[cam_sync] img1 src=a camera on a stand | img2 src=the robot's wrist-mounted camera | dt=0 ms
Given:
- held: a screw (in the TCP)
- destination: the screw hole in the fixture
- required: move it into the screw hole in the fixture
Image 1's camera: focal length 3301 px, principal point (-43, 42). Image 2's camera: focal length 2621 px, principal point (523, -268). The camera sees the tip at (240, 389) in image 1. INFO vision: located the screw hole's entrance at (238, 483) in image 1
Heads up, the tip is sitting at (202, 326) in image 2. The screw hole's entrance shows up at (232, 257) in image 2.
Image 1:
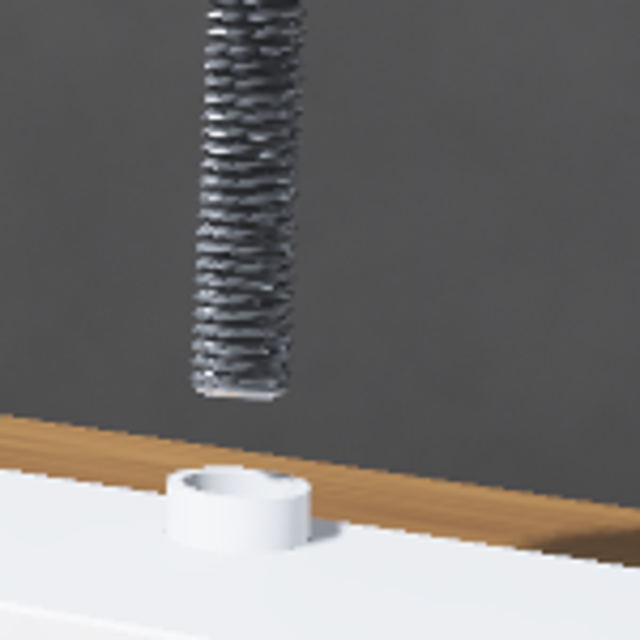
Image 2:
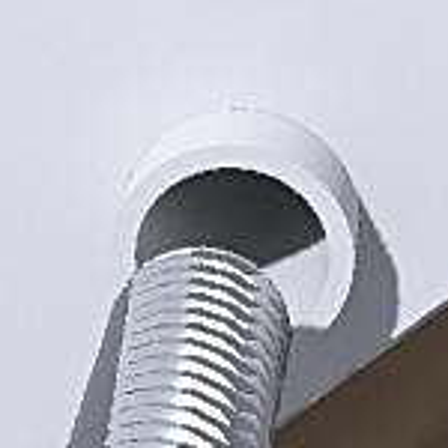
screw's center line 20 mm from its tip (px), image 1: (249, 187)
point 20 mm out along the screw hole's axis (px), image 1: (247, 282)
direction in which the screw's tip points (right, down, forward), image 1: [-0.03, 0.99, 0.10]
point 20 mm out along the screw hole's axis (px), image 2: (193, 435)
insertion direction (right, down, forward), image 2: [-0.01, -0.26, 0.97]
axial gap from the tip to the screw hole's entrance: 9.5 mm
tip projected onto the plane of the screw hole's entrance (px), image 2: (220, 247)
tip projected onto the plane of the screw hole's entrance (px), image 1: (236, 485)

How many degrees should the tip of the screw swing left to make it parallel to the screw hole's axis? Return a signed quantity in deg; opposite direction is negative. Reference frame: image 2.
0

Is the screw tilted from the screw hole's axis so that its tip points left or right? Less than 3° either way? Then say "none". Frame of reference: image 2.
none

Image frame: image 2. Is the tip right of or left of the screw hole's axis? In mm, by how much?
0.8 mm left
